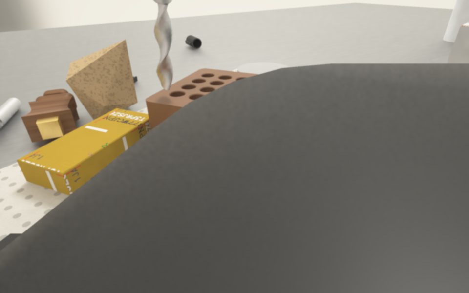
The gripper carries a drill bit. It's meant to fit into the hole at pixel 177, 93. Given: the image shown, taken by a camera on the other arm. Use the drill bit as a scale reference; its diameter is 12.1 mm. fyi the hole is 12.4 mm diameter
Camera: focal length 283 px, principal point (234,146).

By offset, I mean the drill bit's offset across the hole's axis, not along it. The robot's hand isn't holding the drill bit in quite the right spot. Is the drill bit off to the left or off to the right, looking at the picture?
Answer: It's off to the left.

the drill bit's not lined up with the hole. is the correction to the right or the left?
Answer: to the right

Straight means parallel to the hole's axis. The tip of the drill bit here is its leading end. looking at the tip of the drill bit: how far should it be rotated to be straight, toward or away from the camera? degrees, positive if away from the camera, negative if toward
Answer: -17.1°

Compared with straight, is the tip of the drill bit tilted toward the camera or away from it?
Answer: The tip is tilted 17.1° away from the camera.

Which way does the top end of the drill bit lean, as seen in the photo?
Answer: Right

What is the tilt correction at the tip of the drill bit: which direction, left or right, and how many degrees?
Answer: Right, 5.1°
